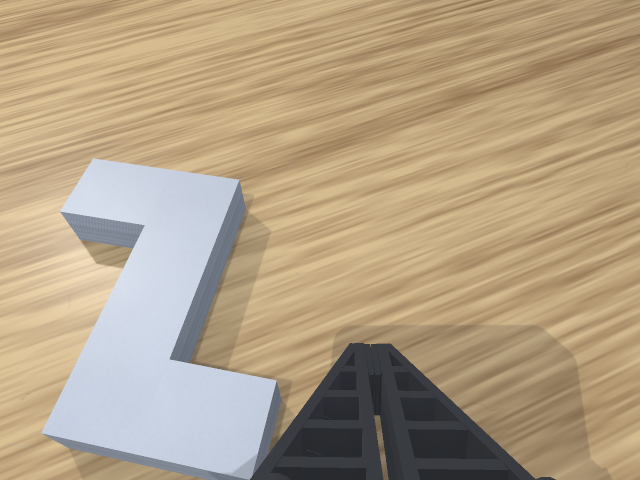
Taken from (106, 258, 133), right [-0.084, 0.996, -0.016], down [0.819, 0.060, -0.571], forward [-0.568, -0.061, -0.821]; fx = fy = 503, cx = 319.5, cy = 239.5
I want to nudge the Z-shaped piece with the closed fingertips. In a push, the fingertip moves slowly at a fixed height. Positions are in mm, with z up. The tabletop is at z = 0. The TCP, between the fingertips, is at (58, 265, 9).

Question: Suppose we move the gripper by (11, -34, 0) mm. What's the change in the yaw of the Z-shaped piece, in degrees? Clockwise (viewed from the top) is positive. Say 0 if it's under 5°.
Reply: 16

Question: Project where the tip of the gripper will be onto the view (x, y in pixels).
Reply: (230, 397)

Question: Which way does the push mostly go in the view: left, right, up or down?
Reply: left
